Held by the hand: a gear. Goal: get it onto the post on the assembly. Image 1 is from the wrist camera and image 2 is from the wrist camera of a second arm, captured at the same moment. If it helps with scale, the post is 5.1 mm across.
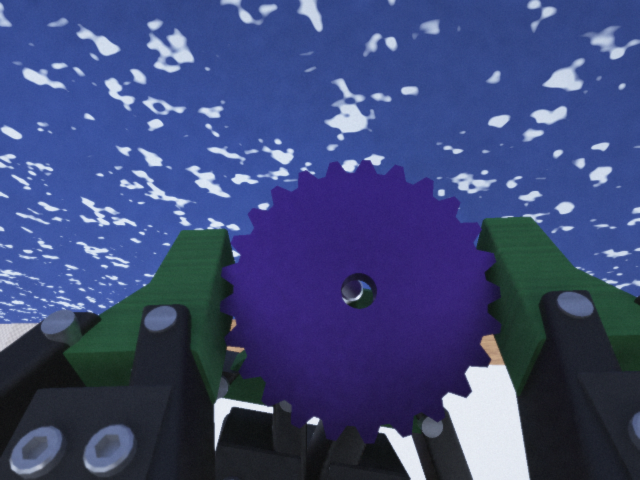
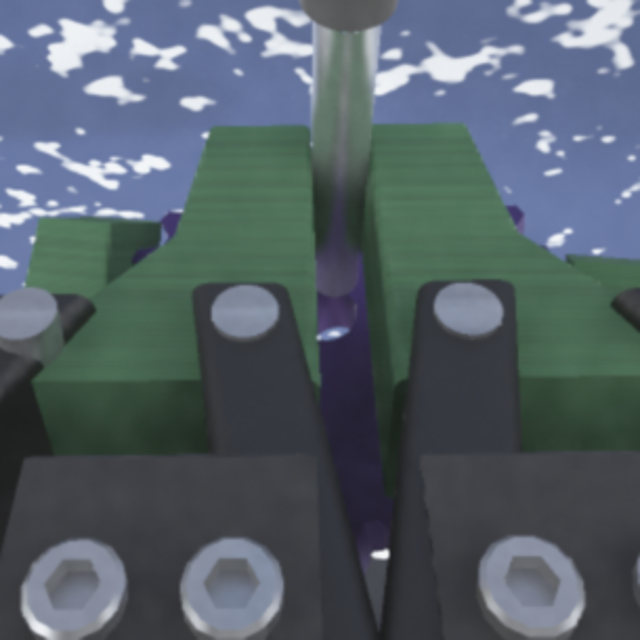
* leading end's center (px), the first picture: x=356, y=296
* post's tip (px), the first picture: x=351, y=288
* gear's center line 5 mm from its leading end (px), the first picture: x=358, y=293
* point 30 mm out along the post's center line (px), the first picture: x=392, y=259
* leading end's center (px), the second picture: x=327, y=313
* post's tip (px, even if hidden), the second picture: x=333, y=277
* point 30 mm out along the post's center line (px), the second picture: x=327, y=398
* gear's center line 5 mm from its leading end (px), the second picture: x=333, y=336
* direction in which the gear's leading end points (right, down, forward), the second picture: [-0.17, -0.65, -0.74]
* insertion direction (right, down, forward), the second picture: [-0.02, -0.64, -0.77]
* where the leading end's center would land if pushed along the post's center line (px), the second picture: x=328, y=294
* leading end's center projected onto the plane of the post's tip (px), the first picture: x=352, y=298

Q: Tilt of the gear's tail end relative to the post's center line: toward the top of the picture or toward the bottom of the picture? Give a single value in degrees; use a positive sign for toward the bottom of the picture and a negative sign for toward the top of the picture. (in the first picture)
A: 0

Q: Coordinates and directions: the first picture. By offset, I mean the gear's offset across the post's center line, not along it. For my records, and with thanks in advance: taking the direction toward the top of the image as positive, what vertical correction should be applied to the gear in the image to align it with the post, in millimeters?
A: +2.1 mm

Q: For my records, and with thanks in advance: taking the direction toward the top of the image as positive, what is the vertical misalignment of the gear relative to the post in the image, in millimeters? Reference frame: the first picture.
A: -2.1 mm

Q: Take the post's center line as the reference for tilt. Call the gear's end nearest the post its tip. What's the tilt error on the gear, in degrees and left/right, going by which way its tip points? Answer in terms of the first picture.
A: 9° right

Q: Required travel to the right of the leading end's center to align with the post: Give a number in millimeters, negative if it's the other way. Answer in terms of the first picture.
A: -0.3

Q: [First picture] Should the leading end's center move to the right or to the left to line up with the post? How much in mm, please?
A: 0.3 mm left
